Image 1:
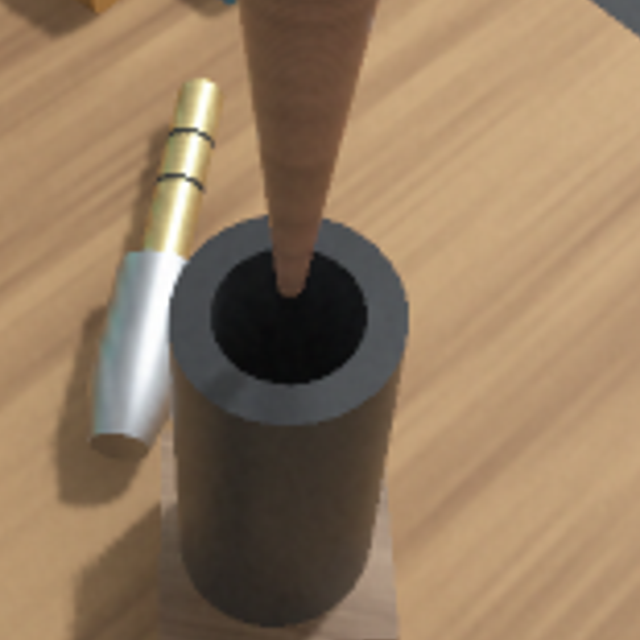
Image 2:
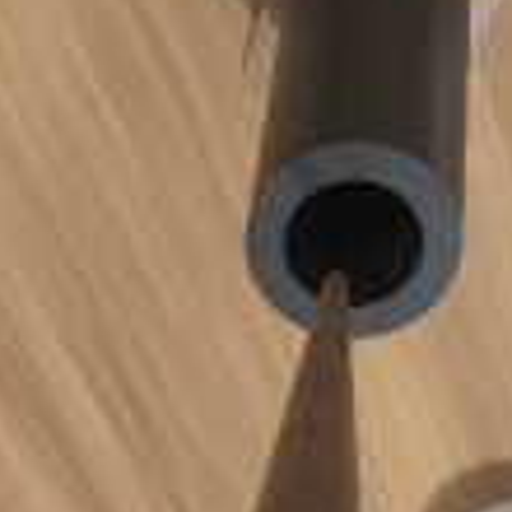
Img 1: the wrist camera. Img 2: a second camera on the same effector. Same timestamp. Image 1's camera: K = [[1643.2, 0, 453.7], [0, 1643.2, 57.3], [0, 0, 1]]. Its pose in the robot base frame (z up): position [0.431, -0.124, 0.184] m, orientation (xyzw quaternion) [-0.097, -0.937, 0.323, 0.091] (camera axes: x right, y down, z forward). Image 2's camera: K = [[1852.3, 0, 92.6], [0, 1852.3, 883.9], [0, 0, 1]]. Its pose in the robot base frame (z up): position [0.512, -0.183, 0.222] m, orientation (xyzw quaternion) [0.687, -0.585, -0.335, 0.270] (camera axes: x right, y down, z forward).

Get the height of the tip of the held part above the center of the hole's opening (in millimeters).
7 mm

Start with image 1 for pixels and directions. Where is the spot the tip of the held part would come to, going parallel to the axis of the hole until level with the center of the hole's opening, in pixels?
[288, 328]

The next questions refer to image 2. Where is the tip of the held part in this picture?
[335, 281]

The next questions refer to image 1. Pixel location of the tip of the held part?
[290, 284]

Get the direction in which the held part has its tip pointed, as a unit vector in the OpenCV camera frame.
[-0.11, 0.62, 0.78]

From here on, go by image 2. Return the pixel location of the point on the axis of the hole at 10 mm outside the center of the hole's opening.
[346, 304]

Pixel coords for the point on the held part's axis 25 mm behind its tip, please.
[316, 446]

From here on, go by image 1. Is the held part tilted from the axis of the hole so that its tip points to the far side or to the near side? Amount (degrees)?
Far side, 0.3°

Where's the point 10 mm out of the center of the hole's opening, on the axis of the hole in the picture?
[293, 252]

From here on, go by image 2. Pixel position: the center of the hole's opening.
[352, 245]

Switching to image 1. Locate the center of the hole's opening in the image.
[289, 314]

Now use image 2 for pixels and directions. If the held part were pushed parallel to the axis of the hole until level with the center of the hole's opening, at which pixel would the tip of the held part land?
[340, 239]

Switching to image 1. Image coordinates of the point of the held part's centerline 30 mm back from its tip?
[304, 57]

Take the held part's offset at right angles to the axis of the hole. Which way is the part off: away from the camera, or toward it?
toward

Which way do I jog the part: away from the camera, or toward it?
away

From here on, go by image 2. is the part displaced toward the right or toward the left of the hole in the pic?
toward the left

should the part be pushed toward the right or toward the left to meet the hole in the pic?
toward the right
